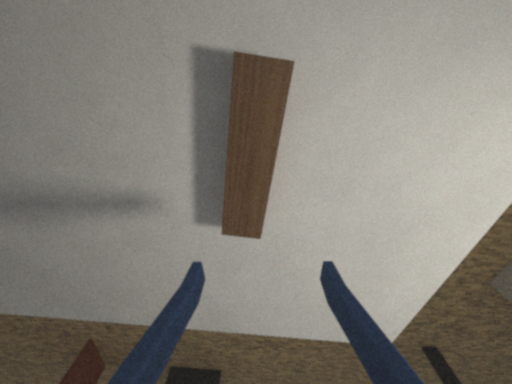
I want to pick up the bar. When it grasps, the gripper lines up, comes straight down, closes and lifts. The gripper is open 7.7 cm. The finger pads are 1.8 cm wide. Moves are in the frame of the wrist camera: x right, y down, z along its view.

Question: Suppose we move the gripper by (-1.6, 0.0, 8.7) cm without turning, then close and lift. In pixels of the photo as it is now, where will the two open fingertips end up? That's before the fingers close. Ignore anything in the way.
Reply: (210, 239) and (280, 238)

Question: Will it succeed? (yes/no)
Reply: no

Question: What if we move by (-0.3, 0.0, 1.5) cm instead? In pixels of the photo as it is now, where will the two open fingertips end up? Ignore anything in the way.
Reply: (205, 263) and (310, 262)

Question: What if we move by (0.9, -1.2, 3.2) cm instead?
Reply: (224, 241) and (319, 240)
